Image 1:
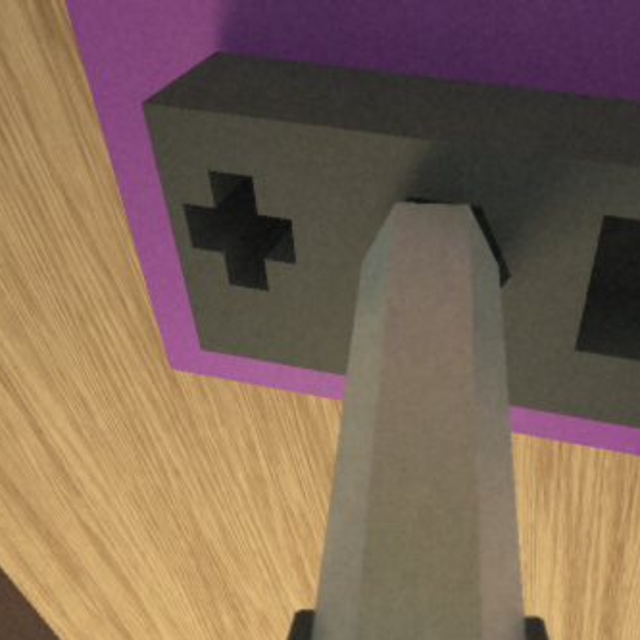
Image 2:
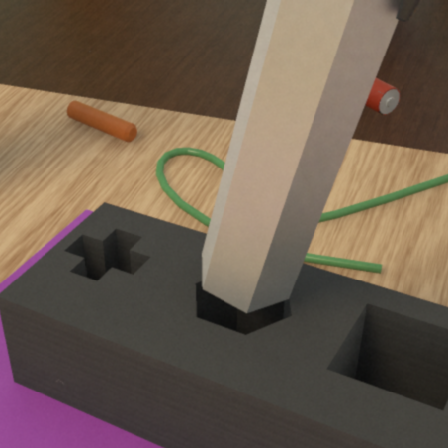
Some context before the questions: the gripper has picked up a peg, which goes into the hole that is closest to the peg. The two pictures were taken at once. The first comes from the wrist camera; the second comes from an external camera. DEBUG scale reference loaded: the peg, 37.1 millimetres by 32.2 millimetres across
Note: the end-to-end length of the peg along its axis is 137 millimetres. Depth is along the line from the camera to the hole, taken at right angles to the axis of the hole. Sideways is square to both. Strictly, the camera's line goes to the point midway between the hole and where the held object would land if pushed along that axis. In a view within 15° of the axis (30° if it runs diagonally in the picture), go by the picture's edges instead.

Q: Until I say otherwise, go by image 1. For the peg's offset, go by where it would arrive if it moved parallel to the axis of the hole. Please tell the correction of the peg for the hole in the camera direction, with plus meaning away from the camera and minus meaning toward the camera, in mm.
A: +3 mm
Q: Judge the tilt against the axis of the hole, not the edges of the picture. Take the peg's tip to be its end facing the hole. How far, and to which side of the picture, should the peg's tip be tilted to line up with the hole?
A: 13° to the right
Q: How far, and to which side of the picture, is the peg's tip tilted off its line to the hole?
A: 13° to the left
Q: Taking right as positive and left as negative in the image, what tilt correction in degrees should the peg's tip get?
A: 13°
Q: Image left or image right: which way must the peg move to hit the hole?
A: Image right
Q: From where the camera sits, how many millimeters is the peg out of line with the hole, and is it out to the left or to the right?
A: 3 mm, to the left
